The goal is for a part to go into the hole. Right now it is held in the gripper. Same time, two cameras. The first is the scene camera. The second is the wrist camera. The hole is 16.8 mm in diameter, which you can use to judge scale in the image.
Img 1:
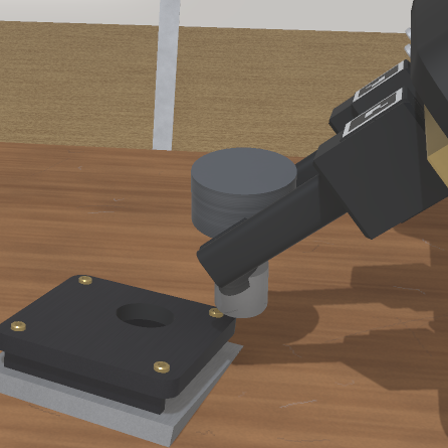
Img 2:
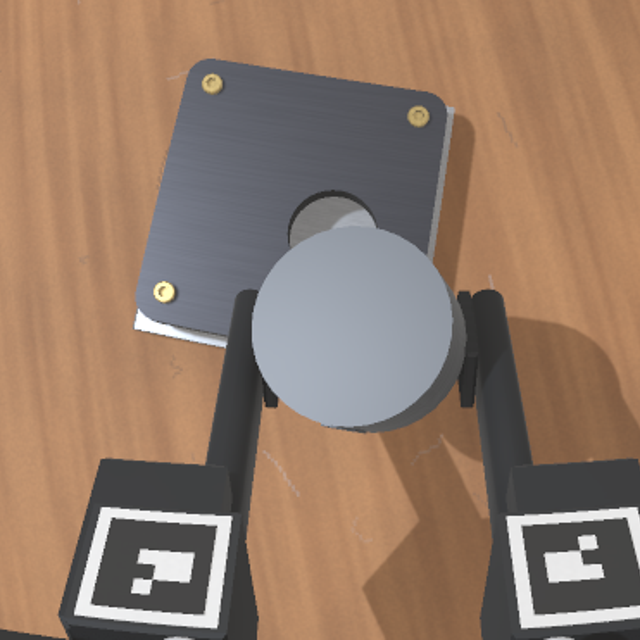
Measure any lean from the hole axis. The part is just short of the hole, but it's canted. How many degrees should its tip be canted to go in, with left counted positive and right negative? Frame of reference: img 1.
+5.2°
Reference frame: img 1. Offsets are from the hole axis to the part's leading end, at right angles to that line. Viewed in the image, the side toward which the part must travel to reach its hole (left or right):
Left
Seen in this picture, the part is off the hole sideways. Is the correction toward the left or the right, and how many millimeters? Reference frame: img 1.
Toward the left, 26.3 mm
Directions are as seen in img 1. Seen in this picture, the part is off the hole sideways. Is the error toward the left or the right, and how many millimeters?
Toward the right, 26.3 mm
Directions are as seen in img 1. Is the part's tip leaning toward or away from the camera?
It's leaning away from the camera.
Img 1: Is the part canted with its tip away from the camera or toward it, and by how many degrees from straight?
Tip away from the camera, 12.2°
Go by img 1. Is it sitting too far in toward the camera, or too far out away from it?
Too far out away from it
